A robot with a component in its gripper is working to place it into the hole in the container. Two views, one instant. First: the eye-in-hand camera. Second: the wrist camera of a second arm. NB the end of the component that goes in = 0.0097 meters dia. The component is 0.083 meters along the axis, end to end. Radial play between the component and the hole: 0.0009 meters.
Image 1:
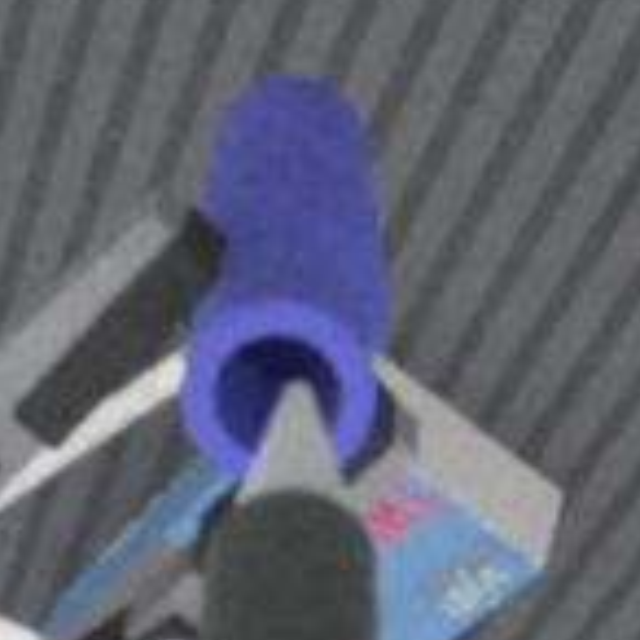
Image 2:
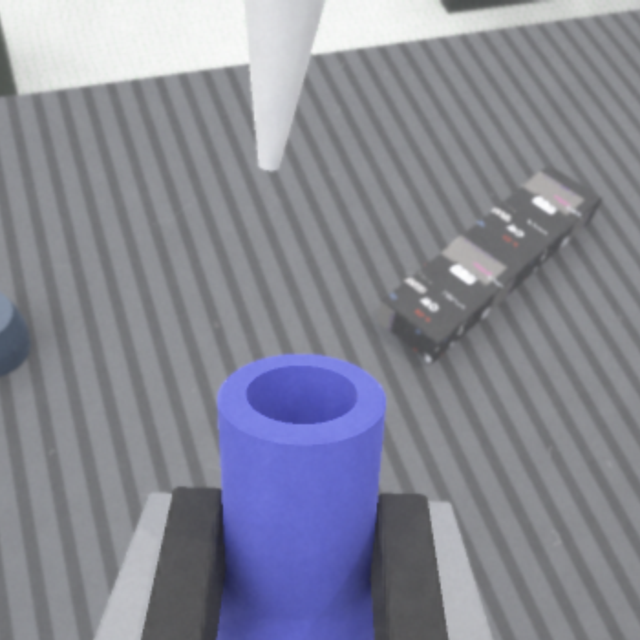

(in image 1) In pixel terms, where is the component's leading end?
(298, 394)

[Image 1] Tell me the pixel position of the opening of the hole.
(277, 397)

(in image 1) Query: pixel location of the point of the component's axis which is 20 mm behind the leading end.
(292, 532)

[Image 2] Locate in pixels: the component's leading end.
(269, 166)

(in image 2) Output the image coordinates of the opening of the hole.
(302, 393)

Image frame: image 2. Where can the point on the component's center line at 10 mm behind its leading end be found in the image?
(278, 55)

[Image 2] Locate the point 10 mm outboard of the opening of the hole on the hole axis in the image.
(303, 303)

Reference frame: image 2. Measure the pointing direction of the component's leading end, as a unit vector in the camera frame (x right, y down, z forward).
[-0.12, 0.76, 0.64]

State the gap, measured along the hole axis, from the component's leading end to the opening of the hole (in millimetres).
21

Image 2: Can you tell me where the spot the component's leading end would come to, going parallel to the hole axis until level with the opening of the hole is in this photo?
(269, 359)

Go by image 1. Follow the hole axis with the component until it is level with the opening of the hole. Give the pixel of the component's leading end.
(300, 314)

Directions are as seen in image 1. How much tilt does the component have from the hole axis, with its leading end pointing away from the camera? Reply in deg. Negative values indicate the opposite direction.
-8.7

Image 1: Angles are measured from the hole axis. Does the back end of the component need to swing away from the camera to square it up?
No

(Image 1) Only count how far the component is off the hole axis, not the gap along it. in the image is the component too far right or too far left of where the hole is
too far right

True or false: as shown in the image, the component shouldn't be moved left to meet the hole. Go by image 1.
False

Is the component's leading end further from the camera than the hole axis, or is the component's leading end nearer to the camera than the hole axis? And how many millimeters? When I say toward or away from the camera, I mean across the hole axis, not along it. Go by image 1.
8 mm nearer

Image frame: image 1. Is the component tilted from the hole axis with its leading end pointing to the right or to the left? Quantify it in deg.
0.1° right

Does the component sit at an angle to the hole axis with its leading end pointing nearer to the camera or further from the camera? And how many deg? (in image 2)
6.9° further

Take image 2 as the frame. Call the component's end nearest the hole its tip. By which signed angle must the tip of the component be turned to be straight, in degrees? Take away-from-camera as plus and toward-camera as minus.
-6.9°

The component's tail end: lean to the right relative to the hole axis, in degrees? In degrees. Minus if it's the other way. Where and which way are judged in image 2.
5.4
